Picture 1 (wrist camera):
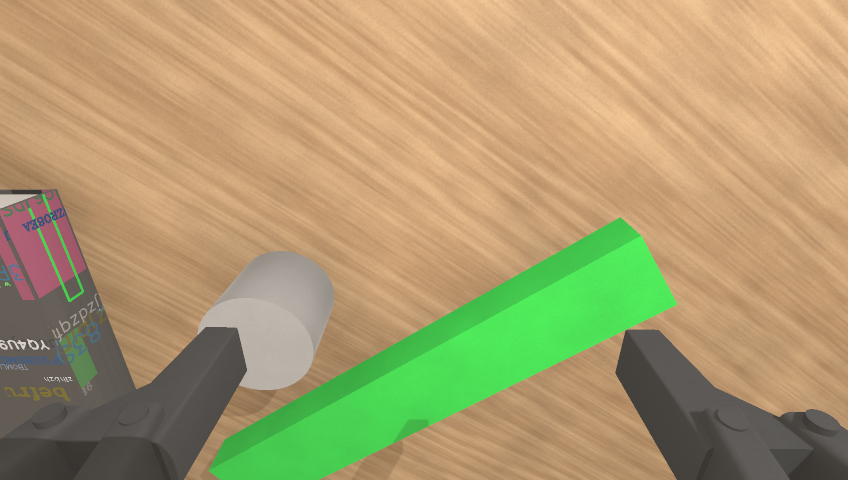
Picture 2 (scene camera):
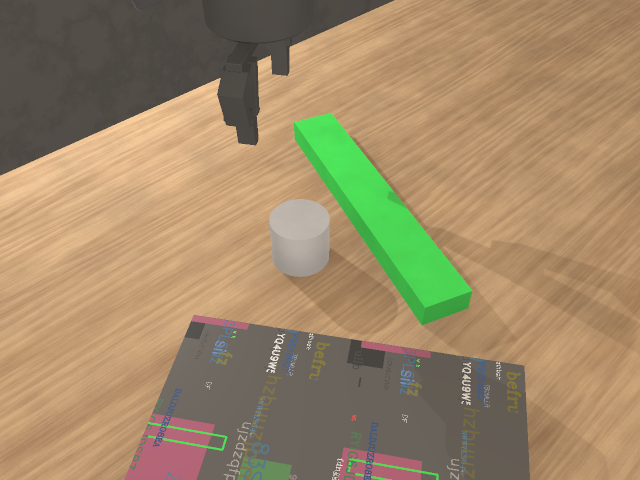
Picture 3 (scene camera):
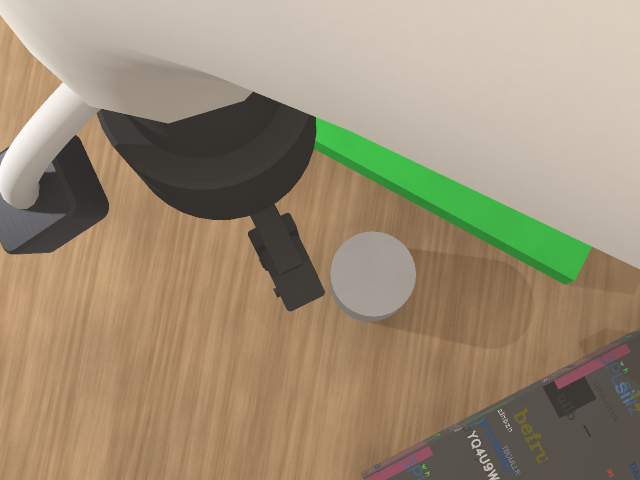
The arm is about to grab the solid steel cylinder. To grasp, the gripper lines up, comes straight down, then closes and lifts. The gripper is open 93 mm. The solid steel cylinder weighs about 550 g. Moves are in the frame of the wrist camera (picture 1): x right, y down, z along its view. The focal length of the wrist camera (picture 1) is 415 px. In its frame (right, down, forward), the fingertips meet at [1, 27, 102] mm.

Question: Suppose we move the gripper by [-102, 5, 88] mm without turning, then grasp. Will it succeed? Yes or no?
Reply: No

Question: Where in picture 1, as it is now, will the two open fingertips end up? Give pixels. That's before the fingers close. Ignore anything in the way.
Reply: [105, 311] and [306, 312]

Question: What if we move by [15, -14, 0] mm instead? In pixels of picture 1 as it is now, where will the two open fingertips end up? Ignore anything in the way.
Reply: [305, 295] and [683, 297]

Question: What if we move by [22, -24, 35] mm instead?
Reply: [353, 251] and [635, 252]
